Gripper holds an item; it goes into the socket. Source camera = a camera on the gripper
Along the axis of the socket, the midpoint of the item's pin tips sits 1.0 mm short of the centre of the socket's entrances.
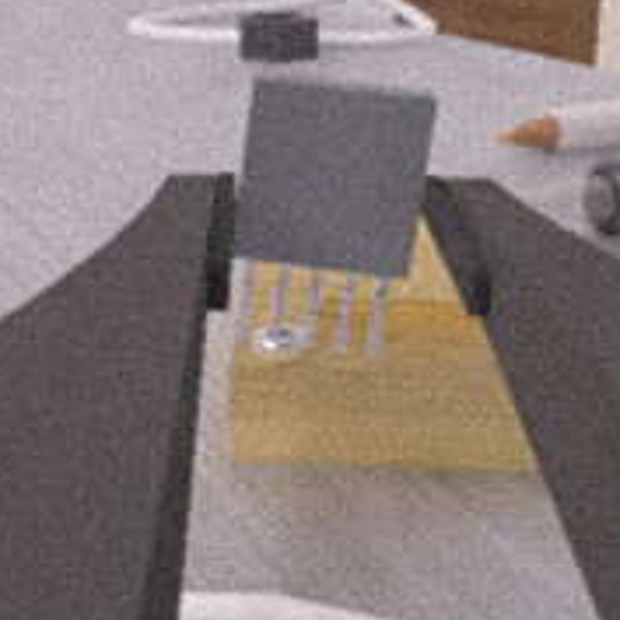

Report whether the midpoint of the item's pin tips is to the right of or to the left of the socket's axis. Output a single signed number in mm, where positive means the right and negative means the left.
-11.0
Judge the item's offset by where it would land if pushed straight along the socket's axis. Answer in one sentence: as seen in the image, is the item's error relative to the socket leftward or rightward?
Its error is leftward.
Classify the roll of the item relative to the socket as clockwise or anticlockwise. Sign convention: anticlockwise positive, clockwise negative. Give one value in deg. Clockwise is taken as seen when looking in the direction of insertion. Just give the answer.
2
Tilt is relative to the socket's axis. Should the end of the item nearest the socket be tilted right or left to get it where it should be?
right
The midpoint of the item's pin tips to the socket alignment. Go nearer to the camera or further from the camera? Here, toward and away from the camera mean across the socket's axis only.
Further
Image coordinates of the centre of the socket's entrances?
[406, 291]
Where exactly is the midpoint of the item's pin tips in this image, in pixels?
[306, 346]
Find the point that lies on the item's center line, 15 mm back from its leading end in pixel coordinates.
[326, 210]
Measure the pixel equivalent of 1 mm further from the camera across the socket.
2.5
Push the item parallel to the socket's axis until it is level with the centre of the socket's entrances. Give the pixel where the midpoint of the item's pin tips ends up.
[306, 355]
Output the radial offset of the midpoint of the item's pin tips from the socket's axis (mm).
26.2
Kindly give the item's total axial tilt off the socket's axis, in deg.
7
